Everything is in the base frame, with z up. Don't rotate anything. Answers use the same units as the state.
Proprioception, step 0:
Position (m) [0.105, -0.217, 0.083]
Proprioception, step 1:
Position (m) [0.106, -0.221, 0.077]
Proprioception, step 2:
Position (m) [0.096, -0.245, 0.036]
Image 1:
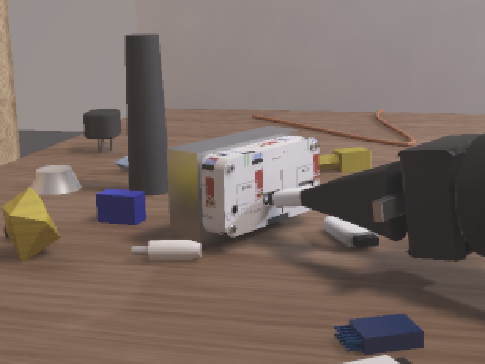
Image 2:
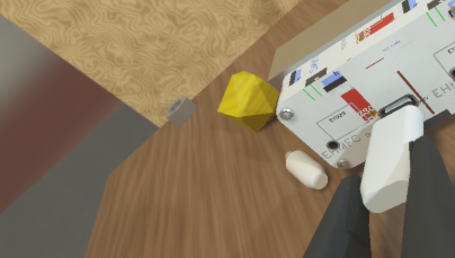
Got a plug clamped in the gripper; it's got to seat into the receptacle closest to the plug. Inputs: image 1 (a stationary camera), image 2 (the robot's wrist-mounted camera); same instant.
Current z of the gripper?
0.036

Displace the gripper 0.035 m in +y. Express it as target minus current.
[0.000, 0.035, 0.000]

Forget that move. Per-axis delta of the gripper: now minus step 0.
[-0.009, -0.028, -0.047]
